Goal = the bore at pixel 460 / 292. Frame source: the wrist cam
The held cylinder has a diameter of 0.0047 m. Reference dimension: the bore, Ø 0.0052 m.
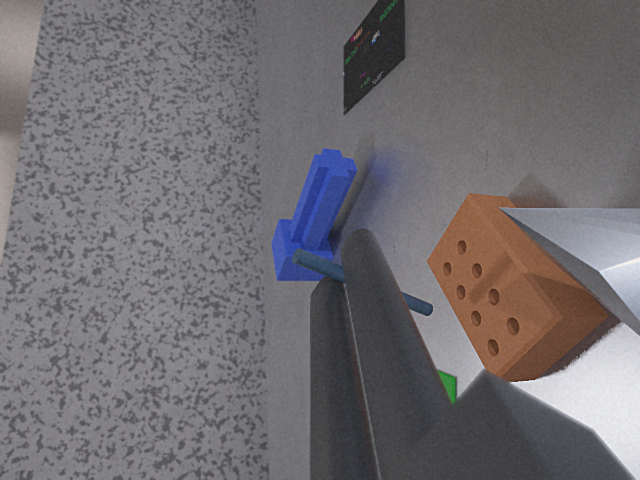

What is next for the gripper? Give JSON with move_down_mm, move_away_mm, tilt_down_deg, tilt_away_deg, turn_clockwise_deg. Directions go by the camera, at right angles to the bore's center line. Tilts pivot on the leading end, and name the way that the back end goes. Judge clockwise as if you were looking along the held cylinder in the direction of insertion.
{"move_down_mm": -6.1, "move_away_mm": -1.8, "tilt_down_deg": 17, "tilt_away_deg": 13, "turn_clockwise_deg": 0}
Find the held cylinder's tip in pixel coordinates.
(428, 309)
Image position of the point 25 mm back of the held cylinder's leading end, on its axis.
(376, 288)
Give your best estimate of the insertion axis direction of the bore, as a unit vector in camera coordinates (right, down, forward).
[0.94, 0.04, 0.33]
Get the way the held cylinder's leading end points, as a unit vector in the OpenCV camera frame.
[0.81, 0.35, 0.47]
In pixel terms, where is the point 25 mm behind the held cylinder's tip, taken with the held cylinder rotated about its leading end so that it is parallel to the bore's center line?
(364, 310)
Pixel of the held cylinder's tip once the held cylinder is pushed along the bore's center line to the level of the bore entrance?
(457, 309)
